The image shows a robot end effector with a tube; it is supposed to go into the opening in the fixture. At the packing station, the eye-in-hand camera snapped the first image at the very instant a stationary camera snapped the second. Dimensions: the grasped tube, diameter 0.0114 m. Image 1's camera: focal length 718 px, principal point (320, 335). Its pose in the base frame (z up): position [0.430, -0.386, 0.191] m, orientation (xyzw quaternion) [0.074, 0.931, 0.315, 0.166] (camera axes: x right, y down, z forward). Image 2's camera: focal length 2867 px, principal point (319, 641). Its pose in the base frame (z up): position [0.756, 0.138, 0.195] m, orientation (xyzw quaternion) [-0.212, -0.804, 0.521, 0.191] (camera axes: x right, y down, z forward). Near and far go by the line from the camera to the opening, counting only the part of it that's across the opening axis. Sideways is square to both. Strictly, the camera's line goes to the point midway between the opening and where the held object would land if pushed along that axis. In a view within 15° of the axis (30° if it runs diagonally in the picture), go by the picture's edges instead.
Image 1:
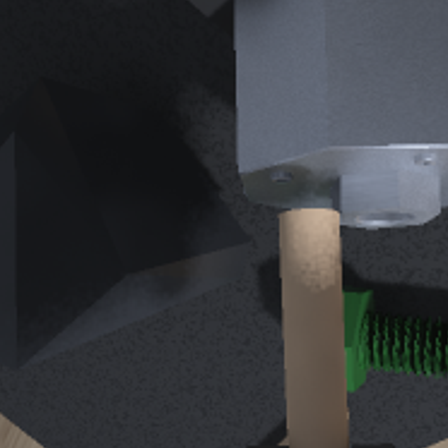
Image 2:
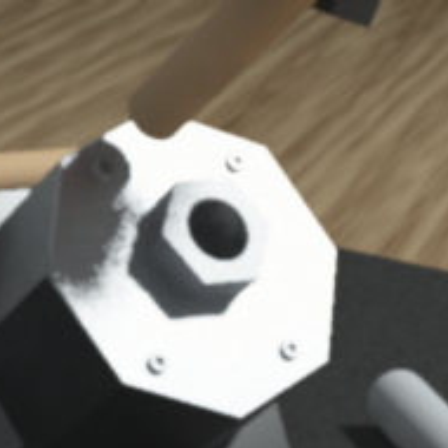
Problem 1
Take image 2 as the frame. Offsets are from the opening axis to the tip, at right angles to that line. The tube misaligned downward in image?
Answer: No
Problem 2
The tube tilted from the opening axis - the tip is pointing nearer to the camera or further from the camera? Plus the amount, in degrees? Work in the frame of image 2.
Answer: Nearer, 1 deg
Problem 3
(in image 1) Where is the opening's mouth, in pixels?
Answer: (384, 218)
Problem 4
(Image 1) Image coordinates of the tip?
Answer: (308, 214)
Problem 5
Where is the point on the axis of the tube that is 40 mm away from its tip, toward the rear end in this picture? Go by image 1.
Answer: (317, 425)
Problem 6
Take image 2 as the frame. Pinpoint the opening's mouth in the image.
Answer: (218, 229)
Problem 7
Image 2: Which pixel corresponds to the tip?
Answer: (154, 114)
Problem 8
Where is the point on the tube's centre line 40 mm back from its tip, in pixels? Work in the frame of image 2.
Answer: (254, 16)
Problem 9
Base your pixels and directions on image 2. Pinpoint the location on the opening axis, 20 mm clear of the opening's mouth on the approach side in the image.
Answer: (266, 185)
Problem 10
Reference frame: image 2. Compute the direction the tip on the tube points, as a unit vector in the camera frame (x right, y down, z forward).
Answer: [-0.49, 0.29, 0.82]
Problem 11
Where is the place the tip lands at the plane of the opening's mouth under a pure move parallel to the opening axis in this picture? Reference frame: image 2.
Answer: (149, 120)
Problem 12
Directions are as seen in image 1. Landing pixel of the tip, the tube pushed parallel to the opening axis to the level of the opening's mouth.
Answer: (308, 201)
